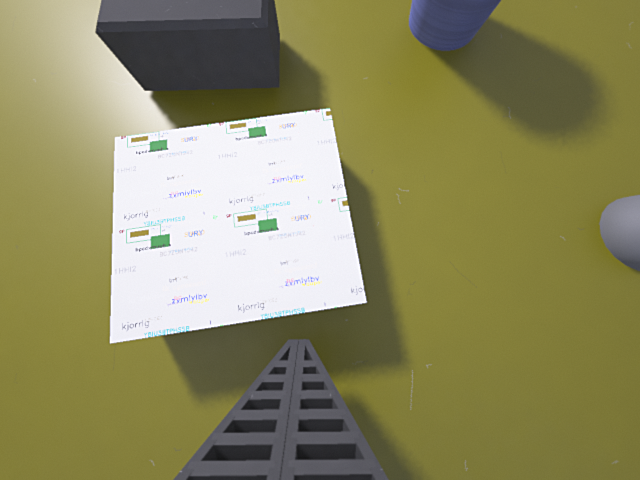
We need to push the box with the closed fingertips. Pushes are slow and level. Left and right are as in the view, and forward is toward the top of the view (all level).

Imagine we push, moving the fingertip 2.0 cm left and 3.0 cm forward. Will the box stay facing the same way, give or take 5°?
Yes

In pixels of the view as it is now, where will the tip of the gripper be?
(256, 277)

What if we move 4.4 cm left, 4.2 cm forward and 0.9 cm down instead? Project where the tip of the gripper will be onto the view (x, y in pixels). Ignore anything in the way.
(216, 255)
